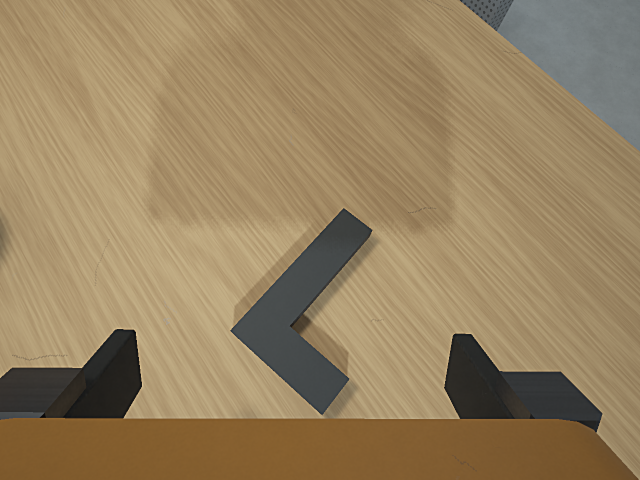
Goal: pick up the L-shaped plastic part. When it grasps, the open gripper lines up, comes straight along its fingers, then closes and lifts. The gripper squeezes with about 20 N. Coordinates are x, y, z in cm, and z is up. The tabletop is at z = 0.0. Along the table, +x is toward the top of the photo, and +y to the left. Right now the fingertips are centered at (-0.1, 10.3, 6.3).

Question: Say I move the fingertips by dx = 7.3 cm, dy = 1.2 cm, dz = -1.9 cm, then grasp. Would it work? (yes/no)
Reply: no

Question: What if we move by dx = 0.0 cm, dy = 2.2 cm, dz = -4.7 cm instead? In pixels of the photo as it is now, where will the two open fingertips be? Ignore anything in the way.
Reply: (129, 366) and (361, 368)
